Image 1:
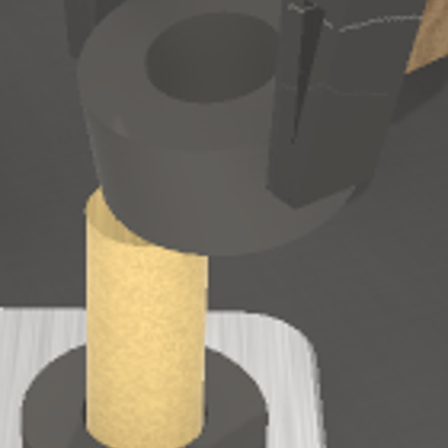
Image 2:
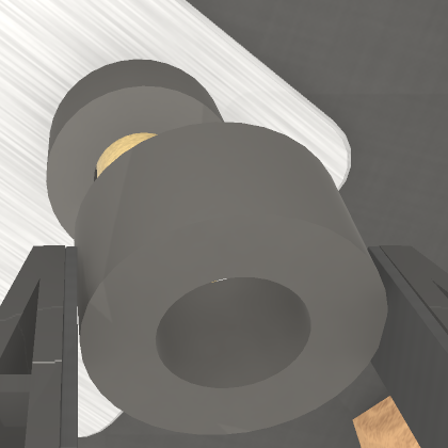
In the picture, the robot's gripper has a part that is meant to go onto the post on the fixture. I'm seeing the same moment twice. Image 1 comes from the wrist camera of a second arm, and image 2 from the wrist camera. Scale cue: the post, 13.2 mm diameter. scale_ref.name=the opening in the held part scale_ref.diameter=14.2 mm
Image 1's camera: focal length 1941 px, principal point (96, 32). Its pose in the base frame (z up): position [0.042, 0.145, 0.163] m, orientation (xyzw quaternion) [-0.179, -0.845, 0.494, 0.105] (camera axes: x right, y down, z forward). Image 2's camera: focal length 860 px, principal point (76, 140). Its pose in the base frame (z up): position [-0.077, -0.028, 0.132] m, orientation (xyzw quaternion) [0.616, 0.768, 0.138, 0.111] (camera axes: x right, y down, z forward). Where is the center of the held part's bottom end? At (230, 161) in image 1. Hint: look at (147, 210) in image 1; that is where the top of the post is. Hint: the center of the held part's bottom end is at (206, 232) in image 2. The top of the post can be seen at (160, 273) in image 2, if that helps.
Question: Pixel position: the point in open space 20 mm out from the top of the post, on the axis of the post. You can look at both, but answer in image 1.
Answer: (150, 46)
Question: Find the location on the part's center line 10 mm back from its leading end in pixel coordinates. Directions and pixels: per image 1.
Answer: (219, 90)
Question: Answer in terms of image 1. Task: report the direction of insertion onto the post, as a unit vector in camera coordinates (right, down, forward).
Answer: [0.00, 0.87, 0.49]
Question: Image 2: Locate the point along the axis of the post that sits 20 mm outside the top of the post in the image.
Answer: (180, 380)
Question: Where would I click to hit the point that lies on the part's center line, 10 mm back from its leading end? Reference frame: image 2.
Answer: (223, 299)
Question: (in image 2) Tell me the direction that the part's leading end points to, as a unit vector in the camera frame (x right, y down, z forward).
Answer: [-0.04, -0.55, 0.83]
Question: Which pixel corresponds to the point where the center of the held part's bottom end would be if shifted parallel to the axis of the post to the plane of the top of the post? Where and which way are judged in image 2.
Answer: (199, 211)
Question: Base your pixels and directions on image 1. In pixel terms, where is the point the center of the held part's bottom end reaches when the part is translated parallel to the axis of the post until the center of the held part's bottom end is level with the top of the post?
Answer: (228, 203)
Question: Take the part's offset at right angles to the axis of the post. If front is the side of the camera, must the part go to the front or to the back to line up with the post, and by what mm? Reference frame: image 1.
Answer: To the front, 2 mm.
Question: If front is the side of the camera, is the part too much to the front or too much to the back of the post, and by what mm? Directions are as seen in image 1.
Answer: Too much to the back, 2 mm.
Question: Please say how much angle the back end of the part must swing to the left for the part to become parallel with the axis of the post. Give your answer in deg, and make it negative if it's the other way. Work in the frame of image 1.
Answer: -8.4
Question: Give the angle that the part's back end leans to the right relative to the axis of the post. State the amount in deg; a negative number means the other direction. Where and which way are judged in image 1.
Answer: -8.4
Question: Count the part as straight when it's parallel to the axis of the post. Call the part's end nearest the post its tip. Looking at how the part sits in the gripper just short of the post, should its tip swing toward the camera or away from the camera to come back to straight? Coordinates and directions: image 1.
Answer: Its tip should swing 10.1° toward the camera.
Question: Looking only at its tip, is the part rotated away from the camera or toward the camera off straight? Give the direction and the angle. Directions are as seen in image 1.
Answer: Away from the camera, 10.1°
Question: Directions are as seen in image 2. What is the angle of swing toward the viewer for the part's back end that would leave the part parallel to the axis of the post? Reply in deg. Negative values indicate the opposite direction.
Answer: 13.0
